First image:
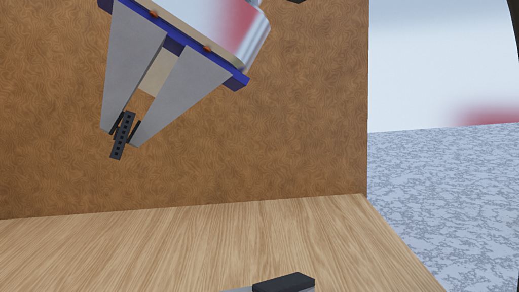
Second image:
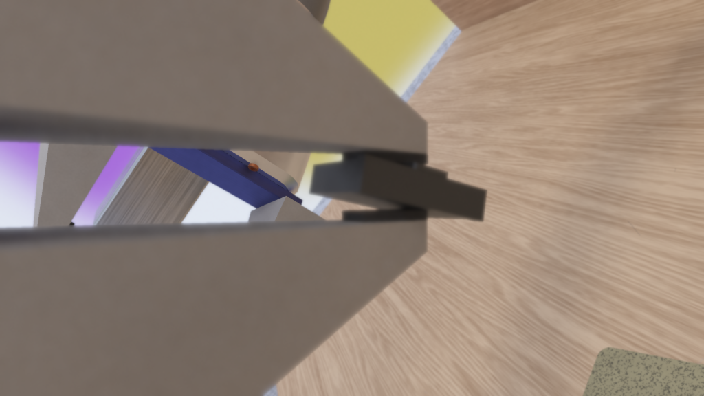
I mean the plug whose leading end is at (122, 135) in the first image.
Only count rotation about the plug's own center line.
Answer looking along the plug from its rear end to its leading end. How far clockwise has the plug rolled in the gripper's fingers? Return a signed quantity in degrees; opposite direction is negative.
11
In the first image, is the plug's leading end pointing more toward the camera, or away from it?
toward
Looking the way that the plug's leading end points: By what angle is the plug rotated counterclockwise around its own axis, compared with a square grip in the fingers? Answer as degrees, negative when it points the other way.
-11
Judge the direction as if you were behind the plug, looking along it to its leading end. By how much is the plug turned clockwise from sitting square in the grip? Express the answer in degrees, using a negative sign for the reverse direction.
11
